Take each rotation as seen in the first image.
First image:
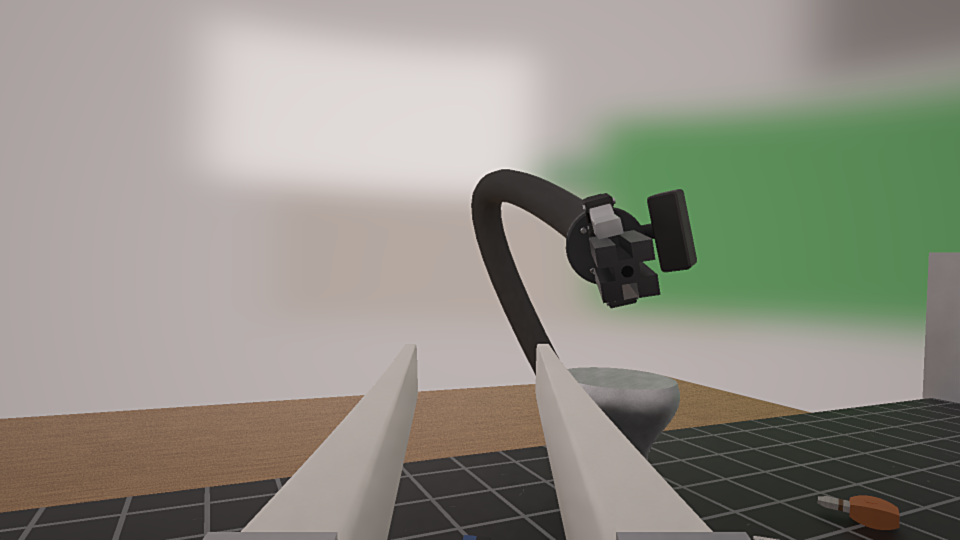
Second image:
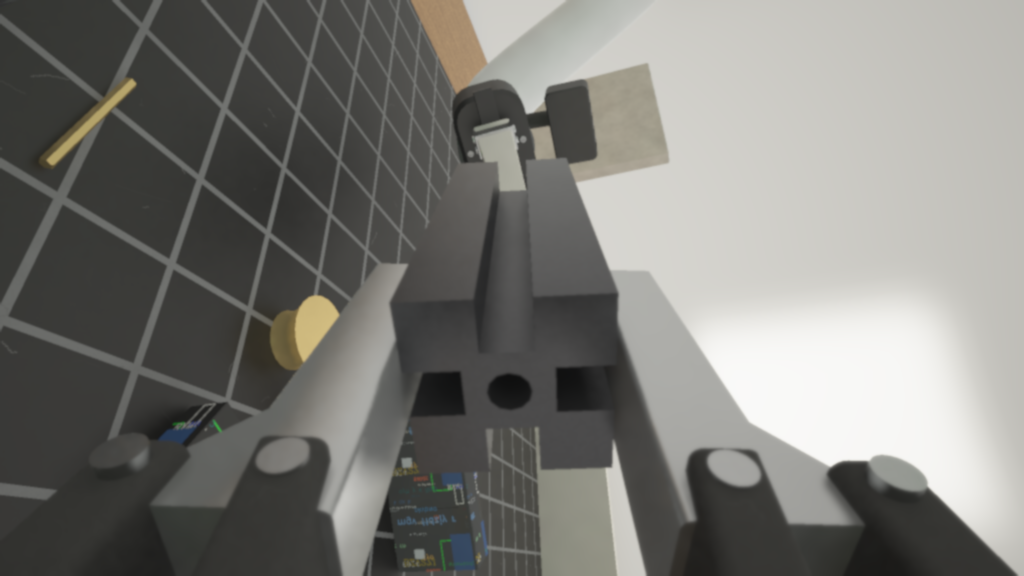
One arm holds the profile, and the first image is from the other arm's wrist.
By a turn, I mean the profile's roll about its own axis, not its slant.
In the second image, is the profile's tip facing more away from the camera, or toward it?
away

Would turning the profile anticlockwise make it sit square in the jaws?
yes

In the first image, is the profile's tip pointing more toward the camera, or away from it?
toward
